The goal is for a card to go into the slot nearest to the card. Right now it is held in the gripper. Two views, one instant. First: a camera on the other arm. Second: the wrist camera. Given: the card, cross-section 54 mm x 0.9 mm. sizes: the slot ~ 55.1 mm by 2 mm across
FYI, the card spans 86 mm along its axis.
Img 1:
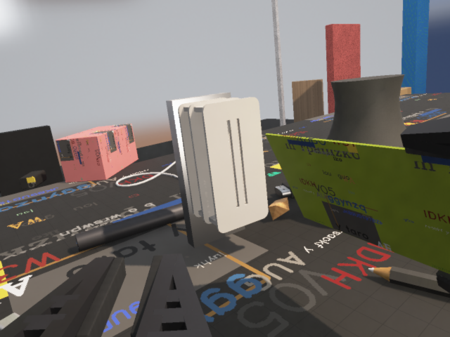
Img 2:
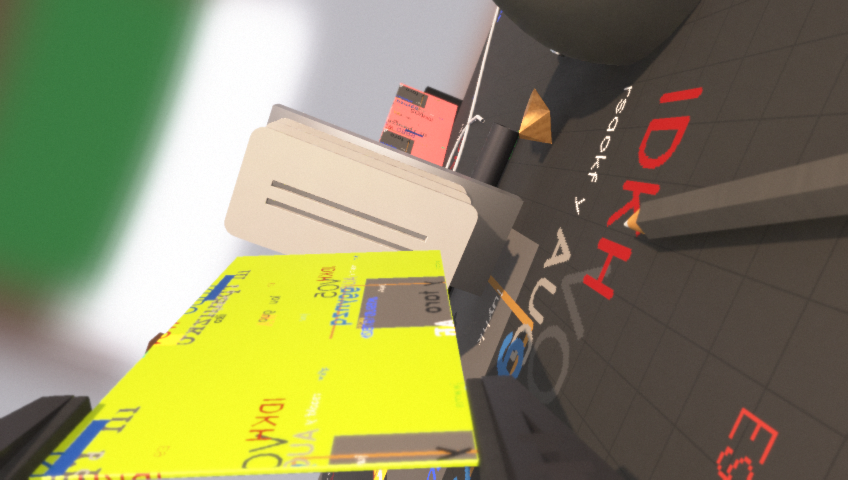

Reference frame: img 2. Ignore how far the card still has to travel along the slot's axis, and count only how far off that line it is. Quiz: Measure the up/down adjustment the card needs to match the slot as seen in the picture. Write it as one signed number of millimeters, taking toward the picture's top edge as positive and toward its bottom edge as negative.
+1 mm
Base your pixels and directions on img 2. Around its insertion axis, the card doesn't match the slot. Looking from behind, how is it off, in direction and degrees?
Counter-clockwise by 23°
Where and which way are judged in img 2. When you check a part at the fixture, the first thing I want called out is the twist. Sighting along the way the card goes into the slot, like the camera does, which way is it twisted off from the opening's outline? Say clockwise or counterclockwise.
counterclockwise
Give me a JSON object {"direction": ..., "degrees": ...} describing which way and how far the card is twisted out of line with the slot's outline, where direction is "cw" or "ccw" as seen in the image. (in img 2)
{"direction": "ccw", "degrees": 23}
